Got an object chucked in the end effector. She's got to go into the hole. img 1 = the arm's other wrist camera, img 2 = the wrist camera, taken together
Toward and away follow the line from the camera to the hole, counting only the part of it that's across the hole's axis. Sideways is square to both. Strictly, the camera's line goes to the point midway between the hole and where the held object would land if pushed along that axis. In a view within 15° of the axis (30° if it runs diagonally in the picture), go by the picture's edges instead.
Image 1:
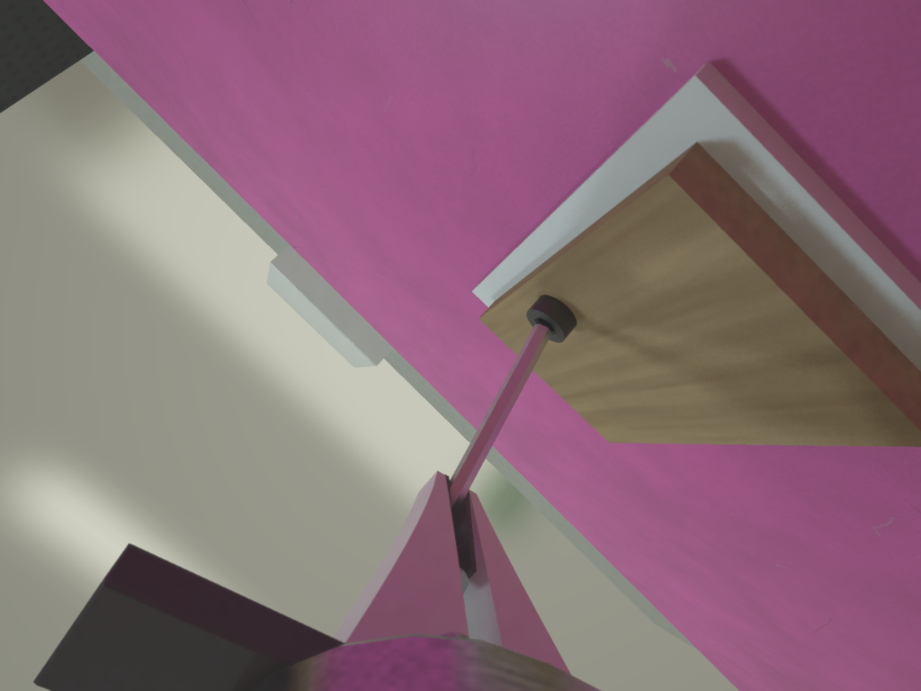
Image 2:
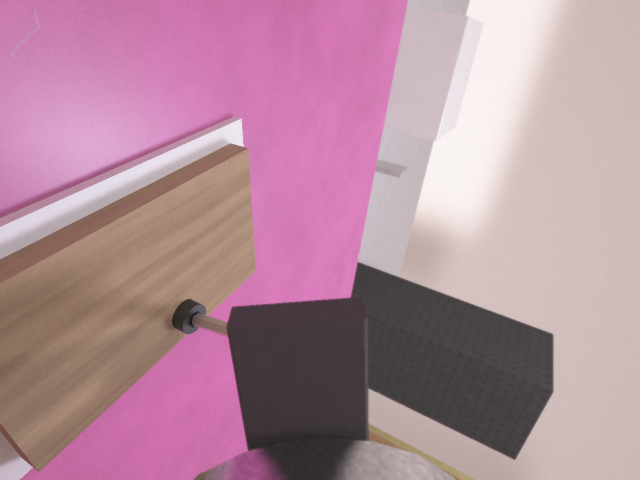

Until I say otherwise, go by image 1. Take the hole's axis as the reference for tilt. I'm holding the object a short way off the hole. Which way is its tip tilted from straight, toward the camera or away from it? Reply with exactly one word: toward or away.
toward
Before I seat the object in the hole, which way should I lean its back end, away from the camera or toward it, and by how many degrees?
Toward the camera, by 2 degrees.
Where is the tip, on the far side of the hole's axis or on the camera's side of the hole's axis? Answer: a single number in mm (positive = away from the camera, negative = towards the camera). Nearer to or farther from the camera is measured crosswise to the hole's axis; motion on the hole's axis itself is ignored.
+0.2
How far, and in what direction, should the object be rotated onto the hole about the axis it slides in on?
9 degrees counterclockwise
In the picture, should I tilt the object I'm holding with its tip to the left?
No
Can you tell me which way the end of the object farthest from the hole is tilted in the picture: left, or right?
Right
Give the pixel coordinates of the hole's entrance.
(545, 326)
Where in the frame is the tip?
(543, 328)
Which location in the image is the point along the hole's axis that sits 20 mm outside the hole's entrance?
(496, 382)
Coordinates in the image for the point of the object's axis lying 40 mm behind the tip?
(469, 466)
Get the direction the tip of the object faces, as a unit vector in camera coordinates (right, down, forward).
[0.48, -0.83, 0.26]
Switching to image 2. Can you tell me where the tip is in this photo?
(196, 319)
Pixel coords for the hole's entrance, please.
(194, 319)
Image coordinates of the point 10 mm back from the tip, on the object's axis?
(216, 325)
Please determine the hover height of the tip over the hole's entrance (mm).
0.6 mm
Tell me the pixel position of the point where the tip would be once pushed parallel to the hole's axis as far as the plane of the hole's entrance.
(195, 318)
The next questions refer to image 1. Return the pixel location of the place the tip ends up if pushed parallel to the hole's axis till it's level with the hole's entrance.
(545, 326)
